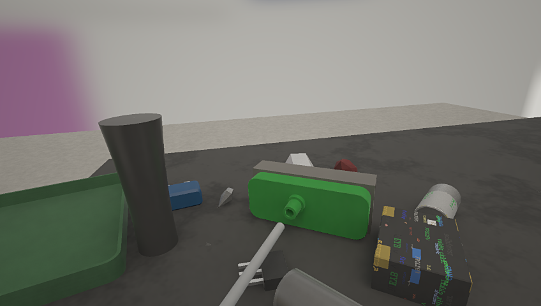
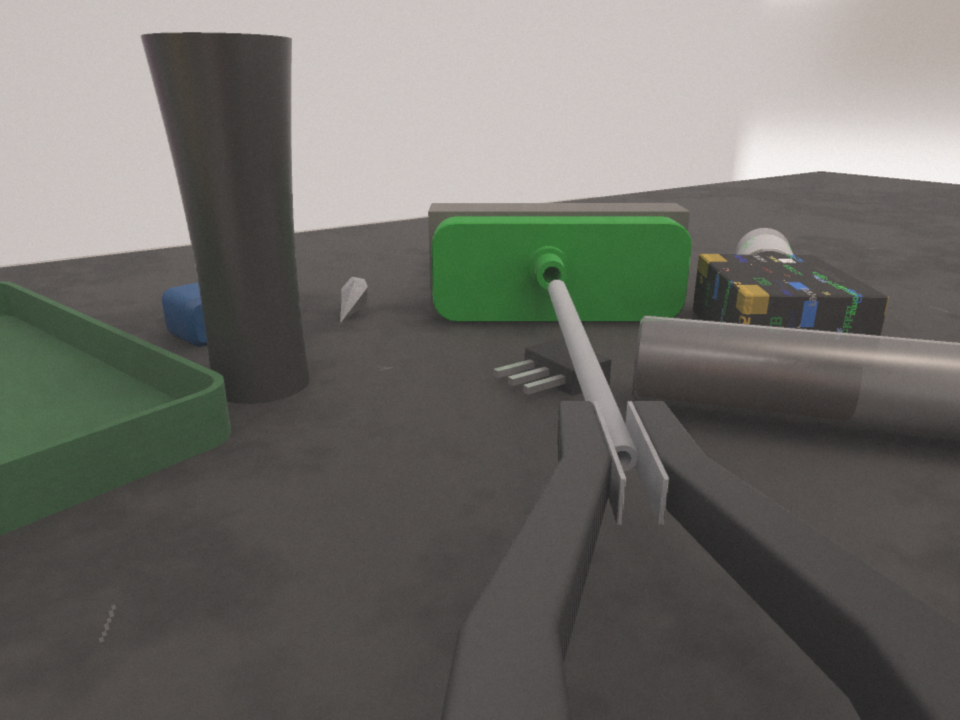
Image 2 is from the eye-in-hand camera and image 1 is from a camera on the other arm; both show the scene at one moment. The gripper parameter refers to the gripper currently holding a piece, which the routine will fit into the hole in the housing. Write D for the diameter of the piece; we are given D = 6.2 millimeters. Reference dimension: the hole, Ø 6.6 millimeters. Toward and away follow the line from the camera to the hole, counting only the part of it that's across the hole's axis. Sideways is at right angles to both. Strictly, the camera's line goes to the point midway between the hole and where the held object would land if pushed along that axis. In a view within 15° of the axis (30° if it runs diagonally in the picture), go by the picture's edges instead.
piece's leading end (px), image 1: (280, 226)
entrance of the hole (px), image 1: (289, 213)
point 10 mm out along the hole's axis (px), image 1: (284, 220)
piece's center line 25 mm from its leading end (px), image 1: (265, 248)
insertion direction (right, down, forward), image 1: [0.41, -0.32, 0.85]
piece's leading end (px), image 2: (556, 288)
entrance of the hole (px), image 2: (551, 275)
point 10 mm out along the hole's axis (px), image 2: (554, 282)
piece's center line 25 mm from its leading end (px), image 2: (564, 309)
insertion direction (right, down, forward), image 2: [0.00, -0.37, 0.93]
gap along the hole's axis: 18 mm
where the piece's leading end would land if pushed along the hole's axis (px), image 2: (551, 275)
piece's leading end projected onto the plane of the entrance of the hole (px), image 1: (289, 213)
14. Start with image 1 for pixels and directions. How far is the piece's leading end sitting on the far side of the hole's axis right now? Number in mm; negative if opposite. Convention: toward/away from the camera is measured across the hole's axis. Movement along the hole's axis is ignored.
0
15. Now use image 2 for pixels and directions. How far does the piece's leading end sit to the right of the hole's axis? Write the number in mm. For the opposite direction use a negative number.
0
